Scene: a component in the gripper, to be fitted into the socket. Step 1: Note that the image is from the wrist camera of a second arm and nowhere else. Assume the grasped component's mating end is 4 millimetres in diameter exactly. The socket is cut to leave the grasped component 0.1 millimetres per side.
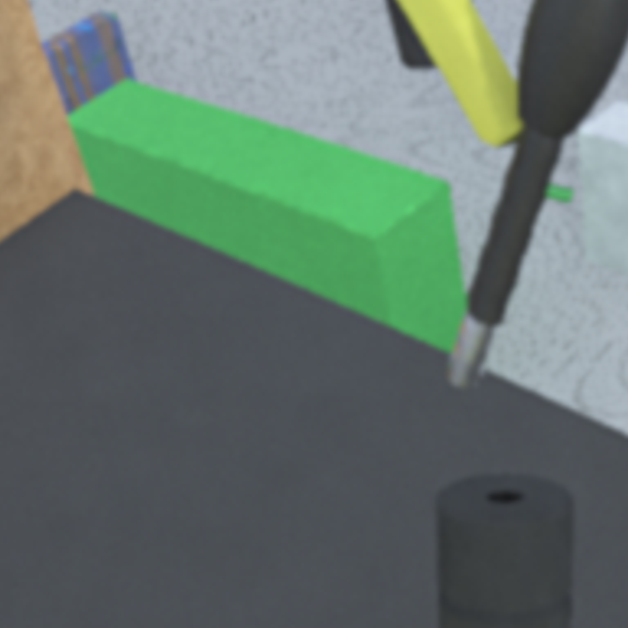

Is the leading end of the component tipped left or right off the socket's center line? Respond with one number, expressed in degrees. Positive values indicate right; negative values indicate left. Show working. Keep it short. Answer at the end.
Leading end at (462, 378)
30 mm back along its center line: (537, 148)
If it were straight, that would be at (460, 117)
The difference has a component of 76.3 px right
At about 9.41 px/mm, that's 76.3 / 9.41 = 8.1 mm
Its rear end leans asin(8.1 / 30) = 16° that way, so its leading end points left
=> -16
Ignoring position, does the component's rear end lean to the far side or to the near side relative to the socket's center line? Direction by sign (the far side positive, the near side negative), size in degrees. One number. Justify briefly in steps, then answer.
If it were straight, the component would be seen about 75° from end-on
It's seen about 56° from end-on
Its rear end leans 75 - 56 = 19° to the near side, so its leading end points to the far side
=> -19
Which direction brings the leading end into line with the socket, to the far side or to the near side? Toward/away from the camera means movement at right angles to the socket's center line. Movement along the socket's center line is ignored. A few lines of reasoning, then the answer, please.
Leading end at (462, 378), socket at (505, 496)
Gap along the axis ≈ 12.7 mm
Pushed straight in, it lands at (463, 481)
Its miss has a component of 15.1 px to the far side
Scale that way ≈ 3.03 px/mm
Offset = 15.1 / 3.03 = 5.0 mm
=> Near side
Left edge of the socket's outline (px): (487, 496)
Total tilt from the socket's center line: 25 deg
